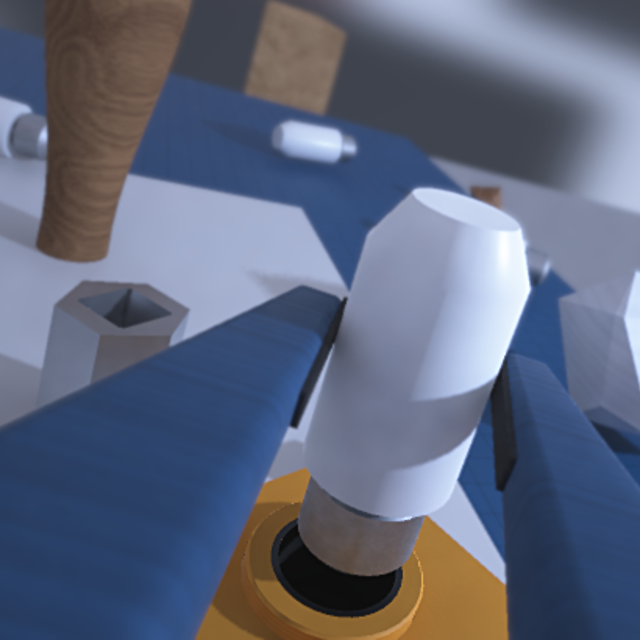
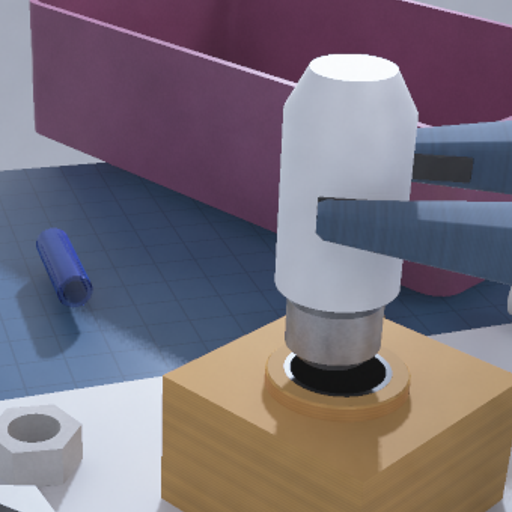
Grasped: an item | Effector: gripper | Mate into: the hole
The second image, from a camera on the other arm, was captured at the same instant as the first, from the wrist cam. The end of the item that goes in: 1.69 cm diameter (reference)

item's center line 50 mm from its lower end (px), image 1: [462, 222]
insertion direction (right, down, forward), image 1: [-0.33, 0.90, 0.29]
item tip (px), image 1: [351, 543]
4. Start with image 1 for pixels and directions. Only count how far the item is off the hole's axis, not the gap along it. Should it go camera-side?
Yes.
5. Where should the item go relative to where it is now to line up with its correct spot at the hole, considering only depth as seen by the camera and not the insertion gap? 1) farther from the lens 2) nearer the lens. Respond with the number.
2
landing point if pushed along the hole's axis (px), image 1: [347, 556]
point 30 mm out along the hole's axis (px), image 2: [352, 212]
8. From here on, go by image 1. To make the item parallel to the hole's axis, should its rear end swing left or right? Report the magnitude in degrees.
right, 1°
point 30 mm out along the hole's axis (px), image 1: [402, 382]
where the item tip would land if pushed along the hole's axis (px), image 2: [330, 365]
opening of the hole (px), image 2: [337, 369]
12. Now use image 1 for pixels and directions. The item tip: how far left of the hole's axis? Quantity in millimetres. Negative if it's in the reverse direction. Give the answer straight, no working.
-1.0
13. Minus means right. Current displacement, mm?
-1.0 mm
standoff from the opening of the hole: 2.5 mm
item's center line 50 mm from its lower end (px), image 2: [353, 78]
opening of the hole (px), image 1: [338, 561]
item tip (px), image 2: [331, 353]
